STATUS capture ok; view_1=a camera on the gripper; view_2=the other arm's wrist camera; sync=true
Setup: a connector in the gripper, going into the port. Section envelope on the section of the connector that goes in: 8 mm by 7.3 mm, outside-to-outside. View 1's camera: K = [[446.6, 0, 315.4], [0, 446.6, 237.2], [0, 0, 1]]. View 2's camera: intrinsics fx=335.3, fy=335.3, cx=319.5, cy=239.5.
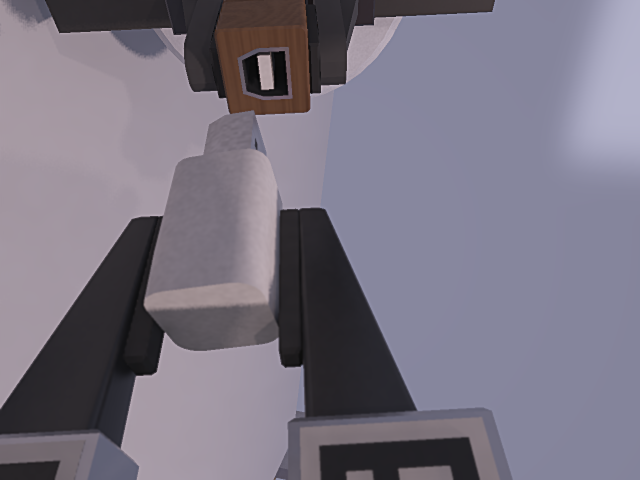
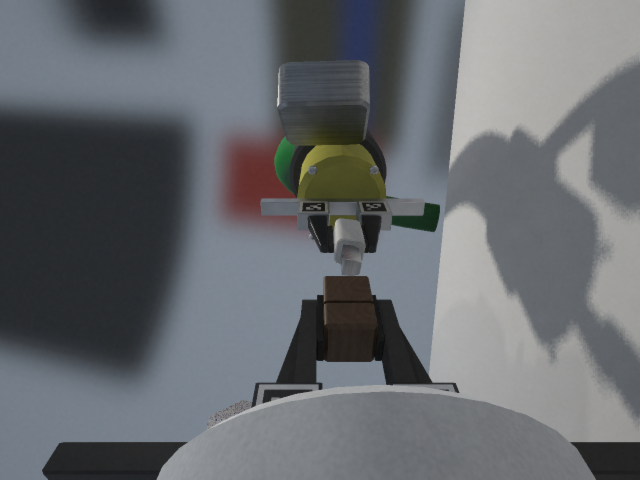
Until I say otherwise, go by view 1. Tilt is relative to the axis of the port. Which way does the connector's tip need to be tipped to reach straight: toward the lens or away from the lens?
Away from the lens, by 3°.

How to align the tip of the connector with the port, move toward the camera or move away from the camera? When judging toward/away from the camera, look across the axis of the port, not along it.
Toward

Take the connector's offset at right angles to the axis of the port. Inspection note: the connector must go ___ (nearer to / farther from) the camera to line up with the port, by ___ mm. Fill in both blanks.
Nearer to, 2.1 mm

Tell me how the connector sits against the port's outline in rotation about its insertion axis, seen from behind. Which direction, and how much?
Counterclockwise, 7 degrees
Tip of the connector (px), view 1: (237, 135)
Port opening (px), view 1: (265, 74)
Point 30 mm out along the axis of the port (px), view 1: (258, 180)
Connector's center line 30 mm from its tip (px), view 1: (218, 296)
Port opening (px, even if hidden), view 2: (345, 293)
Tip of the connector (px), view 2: (352, 268)
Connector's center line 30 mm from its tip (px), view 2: (346, 233)
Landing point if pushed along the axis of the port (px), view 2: (355, 296)
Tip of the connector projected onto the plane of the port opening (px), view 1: (244, 82)
